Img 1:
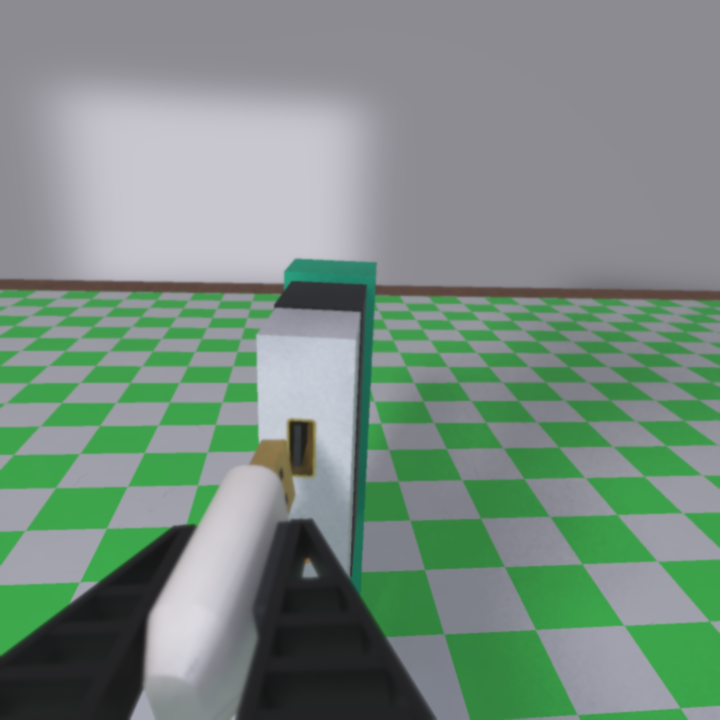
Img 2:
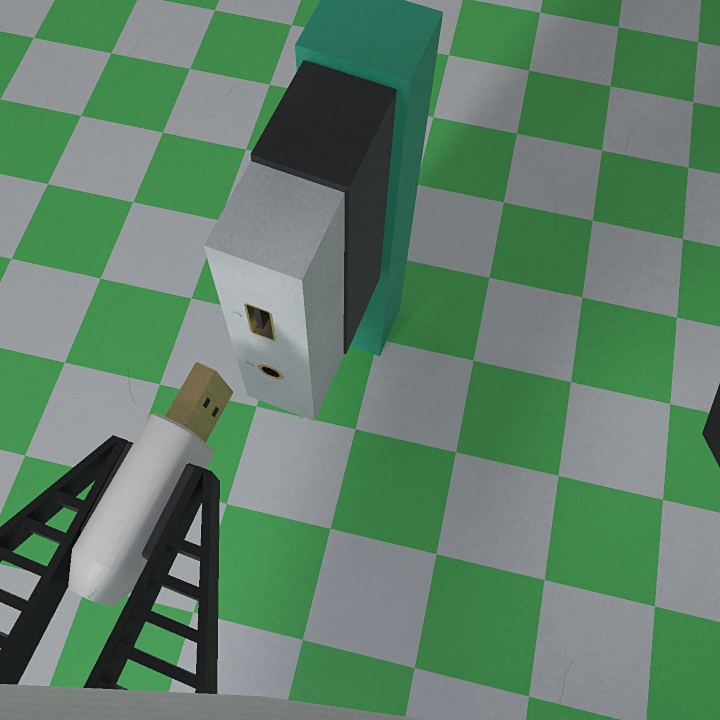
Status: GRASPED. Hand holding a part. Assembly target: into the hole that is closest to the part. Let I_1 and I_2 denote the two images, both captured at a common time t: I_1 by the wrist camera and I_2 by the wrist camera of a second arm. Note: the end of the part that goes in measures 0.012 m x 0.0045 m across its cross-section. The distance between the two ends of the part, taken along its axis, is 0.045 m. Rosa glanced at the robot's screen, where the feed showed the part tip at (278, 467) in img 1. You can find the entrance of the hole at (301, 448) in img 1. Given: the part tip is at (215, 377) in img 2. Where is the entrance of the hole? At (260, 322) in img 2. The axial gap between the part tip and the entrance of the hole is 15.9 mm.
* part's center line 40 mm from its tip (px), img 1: (193, 672)
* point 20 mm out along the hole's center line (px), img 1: (285, 504)
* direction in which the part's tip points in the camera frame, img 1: [0.12, -0.42, 0.90]
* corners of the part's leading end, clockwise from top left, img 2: (195, 361), (216, 369), (234, 392), (215, 383)
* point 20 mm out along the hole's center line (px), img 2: (218, 407)
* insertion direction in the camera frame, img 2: [0.36, -0.85, 0.39]
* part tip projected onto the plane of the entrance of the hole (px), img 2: (250, 308)
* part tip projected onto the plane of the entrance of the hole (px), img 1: (292, 427)

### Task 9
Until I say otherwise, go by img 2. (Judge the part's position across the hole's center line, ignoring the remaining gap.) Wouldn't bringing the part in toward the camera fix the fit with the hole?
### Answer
No

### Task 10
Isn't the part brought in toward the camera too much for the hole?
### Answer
Yes

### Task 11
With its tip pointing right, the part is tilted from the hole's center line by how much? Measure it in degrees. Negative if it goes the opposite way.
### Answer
2

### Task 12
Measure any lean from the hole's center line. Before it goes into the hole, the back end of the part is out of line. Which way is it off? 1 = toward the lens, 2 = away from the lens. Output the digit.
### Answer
2

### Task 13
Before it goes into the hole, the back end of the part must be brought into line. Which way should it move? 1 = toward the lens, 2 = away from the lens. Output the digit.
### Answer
1

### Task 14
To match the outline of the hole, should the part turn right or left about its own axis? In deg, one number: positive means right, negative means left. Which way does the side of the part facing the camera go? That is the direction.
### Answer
7
